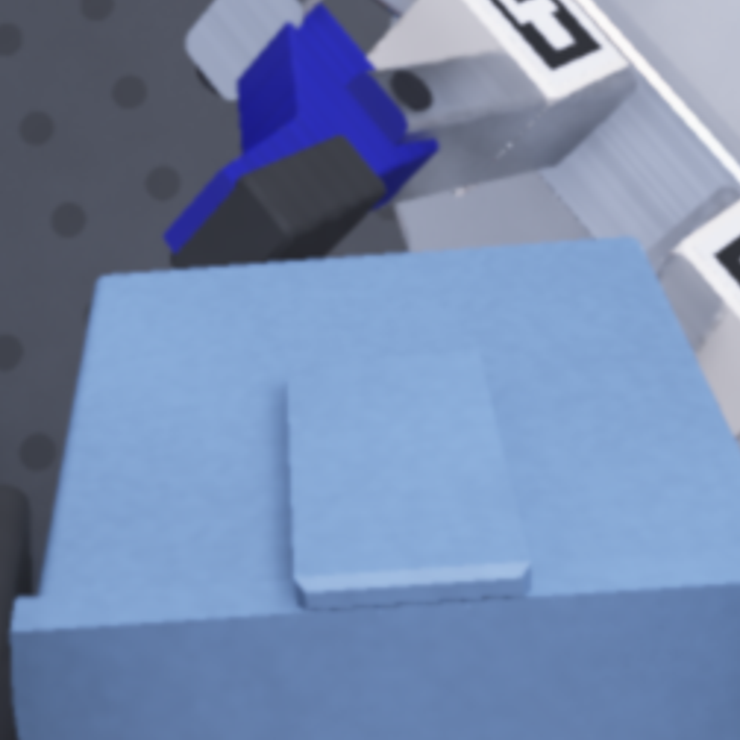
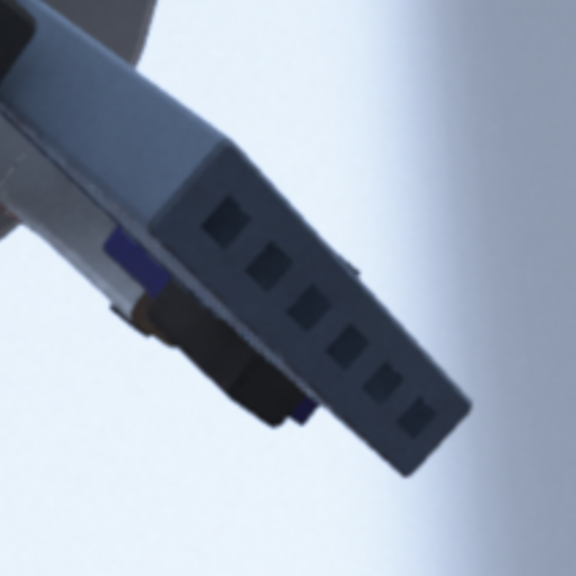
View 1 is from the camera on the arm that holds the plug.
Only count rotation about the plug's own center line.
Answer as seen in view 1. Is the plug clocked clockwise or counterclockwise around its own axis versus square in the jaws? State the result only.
Counterclockwise

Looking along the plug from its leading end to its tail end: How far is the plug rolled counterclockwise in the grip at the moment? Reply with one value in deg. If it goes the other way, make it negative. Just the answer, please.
-5
